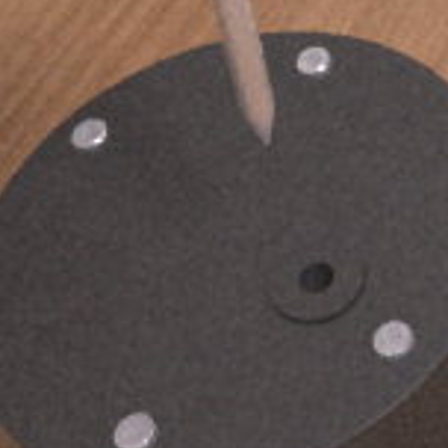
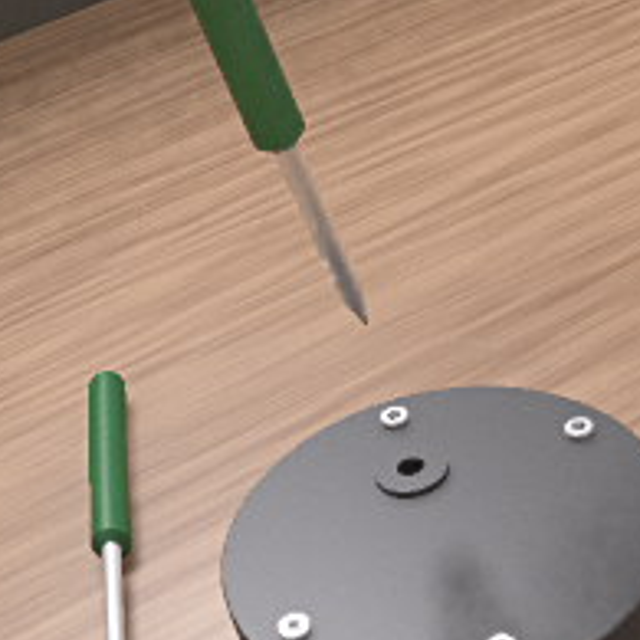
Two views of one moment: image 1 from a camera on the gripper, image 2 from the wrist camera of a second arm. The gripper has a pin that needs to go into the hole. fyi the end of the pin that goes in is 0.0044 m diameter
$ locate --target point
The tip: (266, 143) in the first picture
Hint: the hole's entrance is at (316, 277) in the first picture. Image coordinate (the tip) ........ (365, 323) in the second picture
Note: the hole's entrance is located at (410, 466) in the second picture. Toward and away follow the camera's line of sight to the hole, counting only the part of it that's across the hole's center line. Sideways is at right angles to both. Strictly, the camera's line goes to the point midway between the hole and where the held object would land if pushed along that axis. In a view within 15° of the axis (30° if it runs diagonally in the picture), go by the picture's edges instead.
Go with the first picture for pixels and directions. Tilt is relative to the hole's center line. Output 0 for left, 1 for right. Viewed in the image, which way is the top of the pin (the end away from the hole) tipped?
1

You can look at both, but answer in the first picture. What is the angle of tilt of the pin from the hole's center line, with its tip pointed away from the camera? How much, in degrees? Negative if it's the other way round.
-5

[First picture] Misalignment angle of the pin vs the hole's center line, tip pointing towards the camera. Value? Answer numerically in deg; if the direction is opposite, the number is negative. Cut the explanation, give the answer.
5

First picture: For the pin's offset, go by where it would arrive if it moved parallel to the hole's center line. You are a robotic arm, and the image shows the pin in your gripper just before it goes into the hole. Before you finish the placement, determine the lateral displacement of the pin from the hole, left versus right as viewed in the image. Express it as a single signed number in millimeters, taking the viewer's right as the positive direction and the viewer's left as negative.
+2.2 mm

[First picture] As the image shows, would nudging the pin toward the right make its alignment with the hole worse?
Yes
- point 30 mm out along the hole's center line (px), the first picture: (255, 158)
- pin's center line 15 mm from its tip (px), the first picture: (245, 57)
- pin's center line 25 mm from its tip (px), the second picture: (314, 213)
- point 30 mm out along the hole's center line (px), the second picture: (379, 338)
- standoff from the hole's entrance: 32.7 mm
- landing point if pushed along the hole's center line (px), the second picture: (400, 463)
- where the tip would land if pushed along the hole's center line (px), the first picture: (332, 274)
